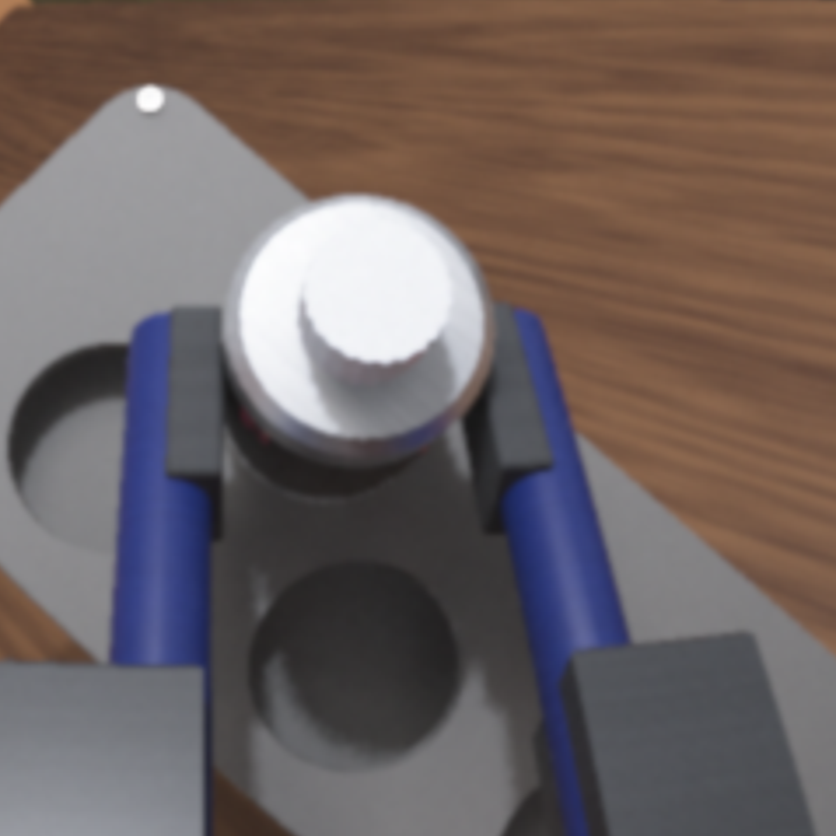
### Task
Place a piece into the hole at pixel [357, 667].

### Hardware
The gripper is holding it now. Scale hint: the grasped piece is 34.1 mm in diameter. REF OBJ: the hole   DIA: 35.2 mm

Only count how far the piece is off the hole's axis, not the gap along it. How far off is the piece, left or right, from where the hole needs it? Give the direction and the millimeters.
5.1 mm left
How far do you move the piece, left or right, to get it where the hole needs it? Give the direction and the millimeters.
5.1 mm right
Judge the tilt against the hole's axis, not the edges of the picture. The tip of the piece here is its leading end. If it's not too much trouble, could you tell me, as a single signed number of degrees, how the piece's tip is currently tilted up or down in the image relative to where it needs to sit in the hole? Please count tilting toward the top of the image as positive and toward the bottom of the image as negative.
-3°
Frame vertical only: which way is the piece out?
Toward the top
